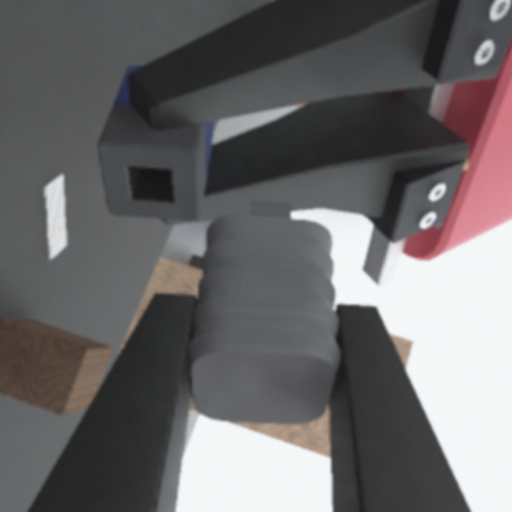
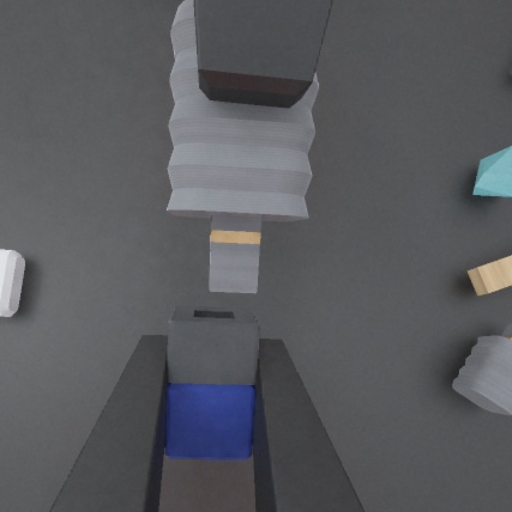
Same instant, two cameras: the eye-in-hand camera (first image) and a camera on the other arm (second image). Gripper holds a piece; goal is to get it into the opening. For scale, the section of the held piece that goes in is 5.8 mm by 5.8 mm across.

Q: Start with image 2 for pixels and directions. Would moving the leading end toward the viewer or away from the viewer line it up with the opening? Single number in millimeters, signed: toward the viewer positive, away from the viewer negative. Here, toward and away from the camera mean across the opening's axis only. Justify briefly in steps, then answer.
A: Image 2: leading end at (231, 289), opening at (213, 313)
Image 1: leading end at (270, 215), opening at (150, 185)
Let g be the gap along the axis, d the offset away from image 2's camera, and s the offset to the right in image 2
s ≈ 2.4 mm
In image 2 it looks 3.2 mm out along the axis: 0.98 g + 0.19 d = 3.2
In image 1 it looks 17.5 mm across the axis (right is positive): -0.97 d - 0.22 s = 17.5
Solving: g = 6.9 mm, d = -18.6 mm
Answer: -18.6
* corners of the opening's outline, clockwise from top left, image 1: (126, 166), (171, 169), (173, 202), (131, 199)
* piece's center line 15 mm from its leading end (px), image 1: (266, 292)
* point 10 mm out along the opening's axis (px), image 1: (138, 229)
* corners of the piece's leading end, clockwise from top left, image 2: (208, 285), (251, 287), (257, 293), (208, 291)
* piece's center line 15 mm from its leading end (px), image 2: (237, 167)
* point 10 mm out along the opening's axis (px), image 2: (216, 256)
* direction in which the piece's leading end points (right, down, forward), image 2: [-0.05, 0.99, 0.16]
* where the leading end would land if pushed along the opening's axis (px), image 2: (229, 341)
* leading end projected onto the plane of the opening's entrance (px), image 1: (271, 186)
